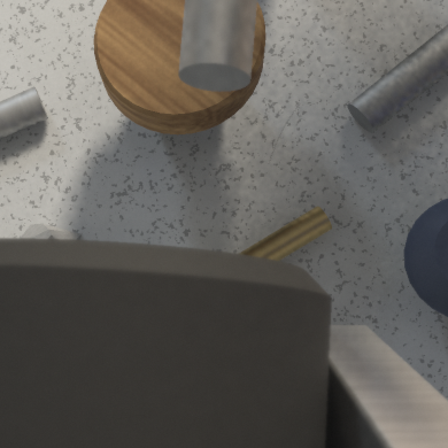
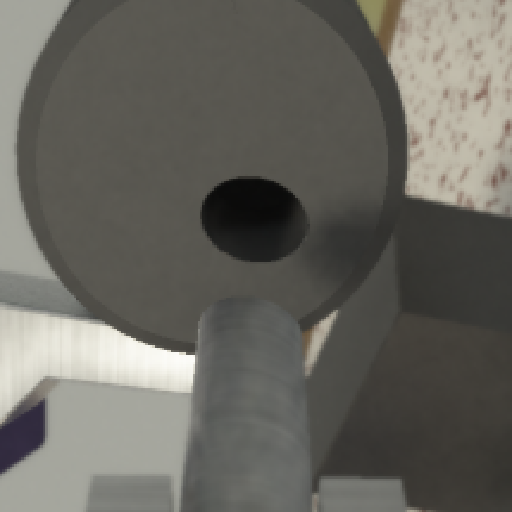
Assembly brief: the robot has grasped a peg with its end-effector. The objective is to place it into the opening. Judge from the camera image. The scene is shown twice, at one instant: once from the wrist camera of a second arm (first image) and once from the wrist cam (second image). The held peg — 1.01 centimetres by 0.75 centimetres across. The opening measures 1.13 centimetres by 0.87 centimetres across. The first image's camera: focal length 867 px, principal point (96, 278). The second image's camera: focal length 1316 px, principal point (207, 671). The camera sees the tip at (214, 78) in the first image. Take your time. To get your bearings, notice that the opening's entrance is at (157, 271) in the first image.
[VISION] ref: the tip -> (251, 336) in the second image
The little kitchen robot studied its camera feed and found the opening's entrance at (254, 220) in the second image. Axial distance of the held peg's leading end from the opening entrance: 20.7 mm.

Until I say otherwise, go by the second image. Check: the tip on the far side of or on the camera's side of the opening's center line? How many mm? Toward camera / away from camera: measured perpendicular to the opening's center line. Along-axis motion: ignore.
4.6 mm to the far side

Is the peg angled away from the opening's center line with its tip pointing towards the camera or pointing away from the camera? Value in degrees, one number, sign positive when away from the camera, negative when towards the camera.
-1

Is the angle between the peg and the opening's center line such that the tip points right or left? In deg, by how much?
2 deg right

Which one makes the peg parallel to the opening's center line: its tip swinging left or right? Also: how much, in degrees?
2 deg left

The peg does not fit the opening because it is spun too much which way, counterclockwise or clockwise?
clockwise
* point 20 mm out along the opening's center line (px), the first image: (168, 82)
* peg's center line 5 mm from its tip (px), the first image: (218, 31)
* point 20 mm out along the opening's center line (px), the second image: (258, 284)
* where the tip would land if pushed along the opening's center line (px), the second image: (247, 265)
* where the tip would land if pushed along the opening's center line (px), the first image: (203, 273)
